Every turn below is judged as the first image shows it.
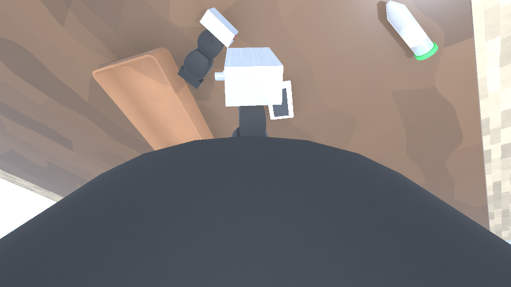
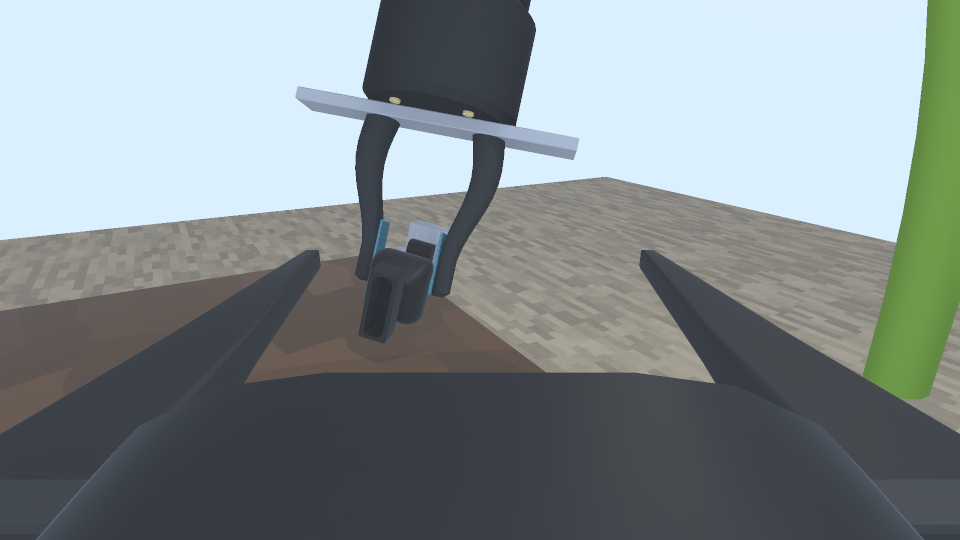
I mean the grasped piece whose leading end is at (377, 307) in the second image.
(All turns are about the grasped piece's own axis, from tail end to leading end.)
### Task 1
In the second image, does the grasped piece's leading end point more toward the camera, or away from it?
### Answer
toward
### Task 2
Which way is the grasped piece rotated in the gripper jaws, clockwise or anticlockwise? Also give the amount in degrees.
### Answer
4 deg anticlockwise
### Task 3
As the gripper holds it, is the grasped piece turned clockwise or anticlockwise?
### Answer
anticlockwise
